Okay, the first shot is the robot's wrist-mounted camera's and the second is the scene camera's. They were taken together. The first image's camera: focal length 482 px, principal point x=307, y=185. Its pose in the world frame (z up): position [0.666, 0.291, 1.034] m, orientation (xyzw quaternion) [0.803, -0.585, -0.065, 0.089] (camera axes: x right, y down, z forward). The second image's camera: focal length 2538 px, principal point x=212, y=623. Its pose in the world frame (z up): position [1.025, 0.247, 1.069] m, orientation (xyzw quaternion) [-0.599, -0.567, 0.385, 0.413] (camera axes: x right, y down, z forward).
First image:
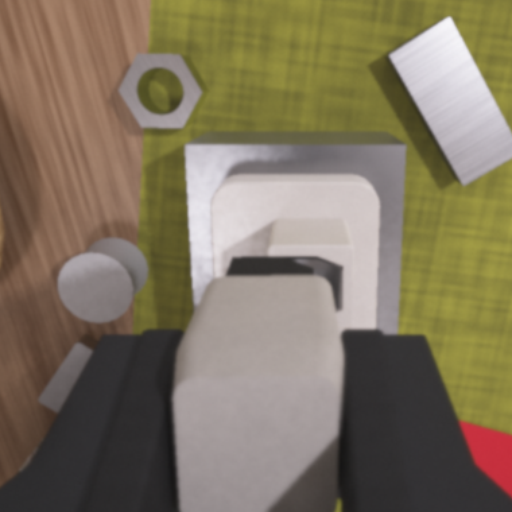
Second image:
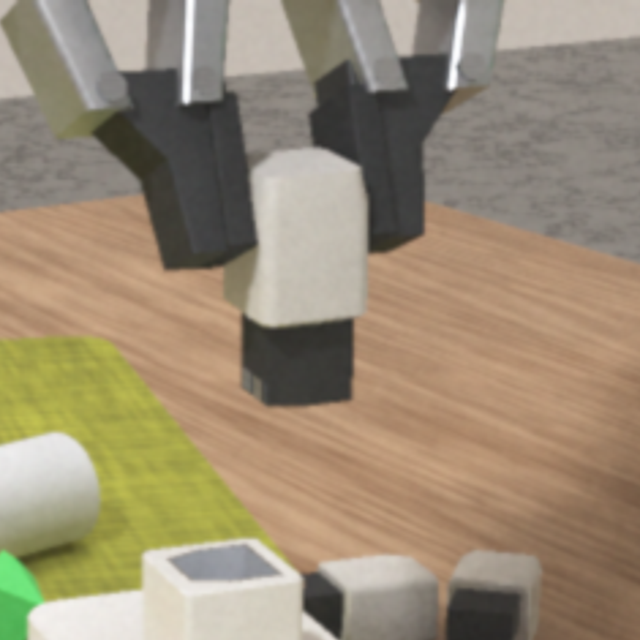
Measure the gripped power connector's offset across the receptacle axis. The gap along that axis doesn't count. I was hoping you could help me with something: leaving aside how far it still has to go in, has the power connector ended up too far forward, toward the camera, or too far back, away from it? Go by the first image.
forward

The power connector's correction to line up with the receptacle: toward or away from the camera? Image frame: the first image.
Away

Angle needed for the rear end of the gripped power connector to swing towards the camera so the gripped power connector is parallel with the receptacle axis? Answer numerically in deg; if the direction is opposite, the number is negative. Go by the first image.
-1

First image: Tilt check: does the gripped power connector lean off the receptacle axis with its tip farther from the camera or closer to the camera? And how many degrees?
1° farther

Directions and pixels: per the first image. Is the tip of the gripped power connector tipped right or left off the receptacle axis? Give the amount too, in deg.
1° left

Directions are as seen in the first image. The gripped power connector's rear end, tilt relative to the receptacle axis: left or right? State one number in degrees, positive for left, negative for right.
-1

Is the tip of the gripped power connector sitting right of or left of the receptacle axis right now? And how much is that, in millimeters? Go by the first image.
7.7 mm left

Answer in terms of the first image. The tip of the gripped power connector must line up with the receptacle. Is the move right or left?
right
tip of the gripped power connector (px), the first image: x=273, y=295
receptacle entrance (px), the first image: x=310, y=288
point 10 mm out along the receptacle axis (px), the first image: x=311, y=306
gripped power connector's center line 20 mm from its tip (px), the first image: x=267, y=357
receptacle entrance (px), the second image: x=221, y=564
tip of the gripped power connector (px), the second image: x=294, y=393
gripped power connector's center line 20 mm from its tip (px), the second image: x=294, y=273
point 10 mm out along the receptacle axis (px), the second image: x=222, y=509
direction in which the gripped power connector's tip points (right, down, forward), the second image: [0.01, 0.92, 0.39]
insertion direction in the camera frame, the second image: [-0.01, 0.93, 0.36]
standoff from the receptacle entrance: 33.6 mm
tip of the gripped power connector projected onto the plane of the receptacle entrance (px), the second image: x=290, y=586
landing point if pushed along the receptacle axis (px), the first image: x=282, y=235
